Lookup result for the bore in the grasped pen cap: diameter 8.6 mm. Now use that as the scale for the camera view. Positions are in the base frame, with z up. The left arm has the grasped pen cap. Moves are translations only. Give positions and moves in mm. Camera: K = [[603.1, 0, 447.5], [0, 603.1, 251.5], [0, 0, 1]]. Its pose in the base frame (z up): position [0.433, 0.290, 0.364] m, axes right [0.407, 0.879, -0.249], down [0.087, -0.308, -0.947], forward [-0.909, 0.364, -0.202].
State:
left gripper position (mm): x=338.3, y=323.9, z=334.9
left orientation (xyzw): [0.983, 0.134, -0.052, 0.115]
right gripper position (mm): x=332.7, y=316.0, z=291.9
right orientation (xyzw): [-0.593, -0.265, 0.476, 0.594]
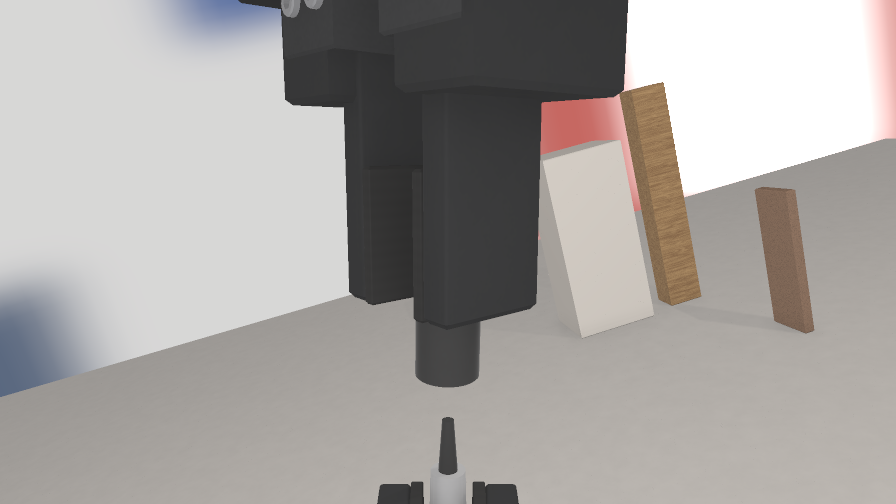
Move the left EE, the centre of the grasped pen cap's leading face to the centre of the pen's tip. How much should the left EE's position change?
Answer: x=-0.4, y=-2.0, z=-8.3
